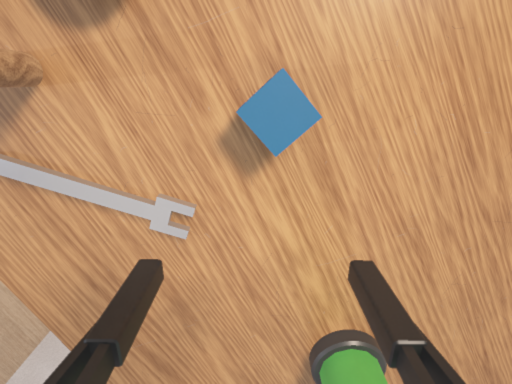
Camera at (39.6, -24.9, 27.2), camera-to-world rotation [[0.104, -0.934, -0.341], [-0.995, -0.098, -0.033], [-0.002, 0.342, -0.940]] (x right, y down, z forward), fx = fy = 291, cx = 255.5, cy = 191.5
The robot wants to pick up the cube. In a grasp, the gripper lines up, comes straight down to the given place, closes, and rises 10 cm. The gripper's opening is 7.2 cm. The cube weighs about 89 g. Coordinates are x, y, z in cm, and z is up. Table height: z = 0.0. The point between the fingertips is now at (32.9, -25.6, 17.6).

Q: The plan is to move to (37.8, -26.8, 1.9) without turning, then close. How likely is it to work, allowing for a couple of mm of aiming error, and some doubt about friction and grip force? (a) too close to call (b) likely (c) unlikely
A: b
